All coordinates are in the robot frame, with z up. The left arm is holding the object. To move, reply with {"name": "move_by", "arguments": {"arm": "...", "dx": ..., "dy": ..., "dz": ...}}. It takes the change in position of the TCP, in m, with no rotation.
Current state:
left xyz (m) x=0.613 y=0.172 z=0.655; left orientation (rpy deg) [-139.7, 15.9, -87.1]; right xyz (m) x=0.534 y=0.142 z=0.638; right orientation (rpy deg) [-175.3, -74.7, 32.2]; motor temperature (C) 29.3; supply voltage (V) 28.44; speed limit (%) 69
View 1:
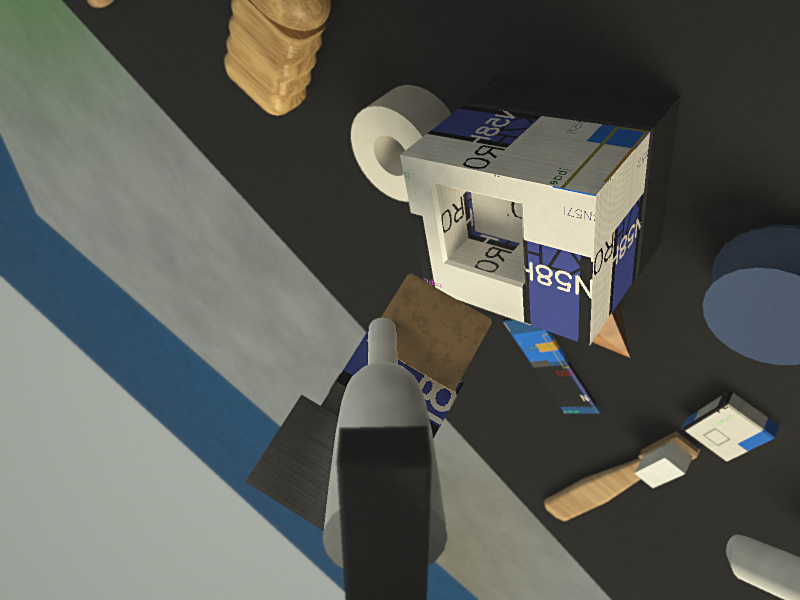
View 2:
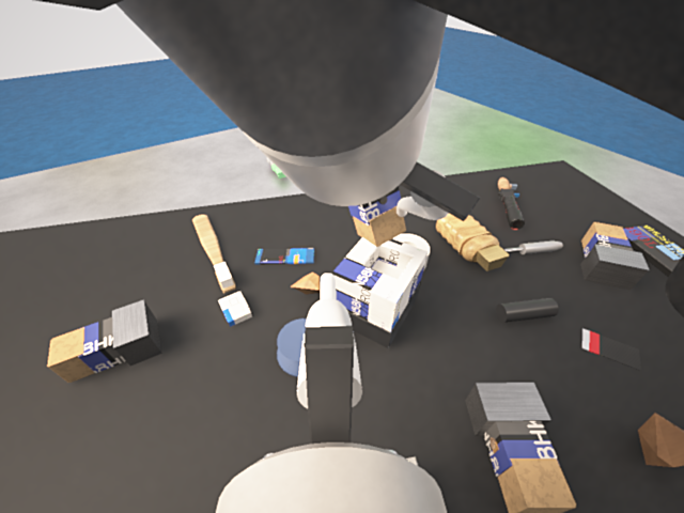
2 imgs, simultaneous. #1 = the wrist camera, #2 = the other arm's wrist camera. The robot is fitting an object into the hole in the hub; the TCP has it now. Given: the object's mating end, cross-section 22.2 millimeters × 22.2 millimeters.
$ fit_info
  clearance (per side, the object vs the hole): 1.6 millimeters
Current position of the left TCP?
x=0.613 y=0.172 z=0.655
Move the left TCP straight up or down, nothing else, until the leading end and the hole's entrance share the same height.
{"name": "move_by", "arguments": {"arm": "left", "dx": 0.000, "dy": 0.000, "dz": -0.024}}
